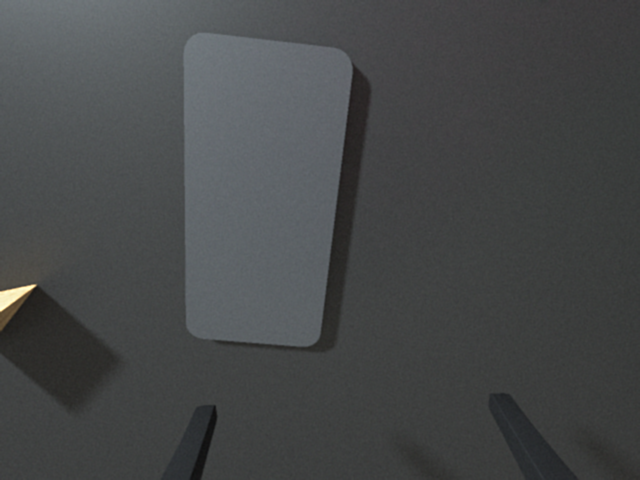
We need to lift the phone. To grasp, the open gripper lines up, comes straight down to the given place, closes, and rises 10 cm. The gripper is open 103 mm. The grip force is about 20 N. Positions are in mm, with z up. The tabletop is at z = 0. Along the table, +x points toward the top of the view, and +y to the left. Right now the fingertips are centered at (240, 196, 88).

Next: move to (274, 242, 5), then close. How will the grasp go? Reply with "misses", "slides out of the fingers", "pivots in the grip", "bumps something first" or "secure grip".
secure grip
